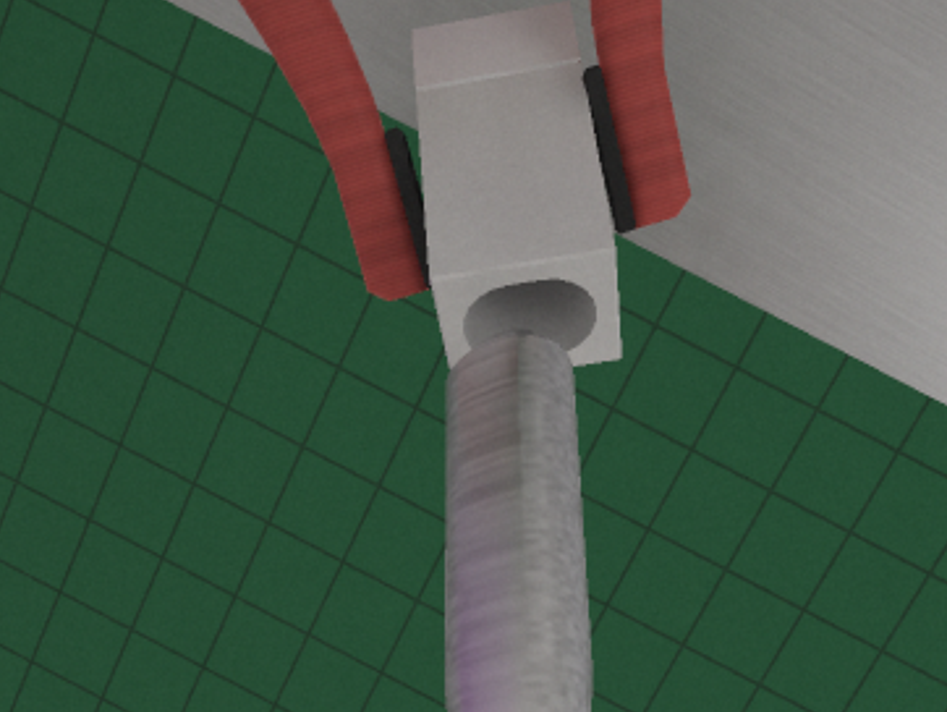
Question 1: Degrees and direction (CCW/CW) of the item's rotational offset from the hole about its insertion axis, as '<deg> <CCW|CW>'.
21 CCW

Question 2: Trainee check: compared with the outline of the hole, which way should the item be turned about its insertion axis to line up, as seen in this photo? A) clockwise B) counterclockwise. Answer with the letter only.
A

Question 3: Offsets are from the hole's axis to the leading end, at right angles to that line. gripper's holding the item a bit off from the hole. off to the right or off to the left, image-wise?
to the left

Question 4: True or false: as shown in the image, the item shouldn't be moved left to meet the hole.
True

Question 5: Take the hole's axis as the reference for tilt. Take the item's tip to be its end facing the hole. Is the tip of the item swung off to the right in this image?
Yes.

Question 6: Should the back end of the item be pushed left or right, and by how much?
Right, 4°

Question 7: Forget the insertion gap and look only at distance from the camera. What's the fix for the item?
Move it away from the camera.
